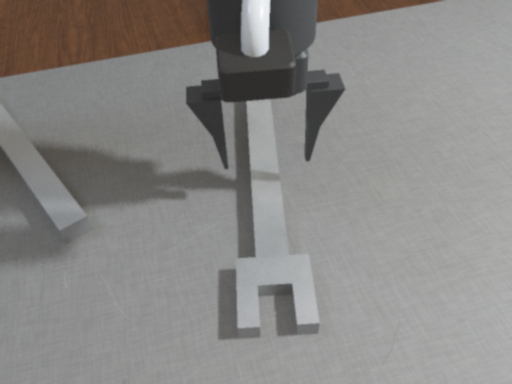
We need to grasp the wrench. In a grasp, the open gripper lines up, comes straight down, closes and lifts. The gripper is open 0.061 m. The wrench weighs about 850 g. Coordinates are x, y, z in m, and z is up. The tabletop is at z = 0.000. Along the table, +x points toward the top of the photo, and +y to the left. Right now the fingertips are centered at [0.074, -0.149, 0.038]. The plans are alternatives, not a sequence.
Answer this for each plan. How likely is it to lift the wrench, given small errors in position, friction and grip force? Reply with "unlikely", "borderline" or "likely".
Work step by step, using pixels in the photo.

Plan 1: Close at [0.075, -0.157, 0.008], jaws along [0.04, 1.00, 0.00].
Open fingertips: [240, 188] and [313, 188]
Their height above the table: 0.008 m
Way in: clear.
The fingers overlap it by 0.006 m from their tips.
Width at the pads: 0.024 m
Once gripped, the pads press on it head-on.
Weight: about 850 g
Center of mass: [266, 188], 0.001 m horizontally from the middle of where it's gripped
The pads can hold that.
Answer: likely

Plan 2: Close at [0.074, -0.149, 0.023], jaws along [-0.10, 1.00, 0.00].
Open fingertips: [229, 179] and [304, 172]
Their height above the table: 0.023 m
Way in: clear.
Between the pads: nothing. They close 0.009 m short of it.
Answer: unlikely

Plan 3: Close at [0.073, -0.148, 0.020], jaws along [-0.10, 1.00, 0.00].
Open fingertips: [228, 183] and [302, 176]
Their height above the table: 0.020 m
Way in: clear.
Between the pads: nothing. They close 0.006 m short of it.
Answer: unlikely
